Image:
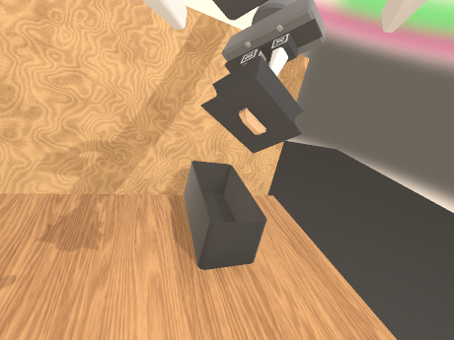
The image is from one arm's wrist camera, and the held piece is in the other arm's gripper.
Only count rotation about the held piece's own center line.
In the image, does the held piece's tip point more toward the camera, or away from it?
toward
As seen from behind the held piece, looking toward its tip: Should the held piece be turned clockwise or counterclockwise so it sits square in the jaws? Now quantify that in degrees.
4.8° counterclockwise
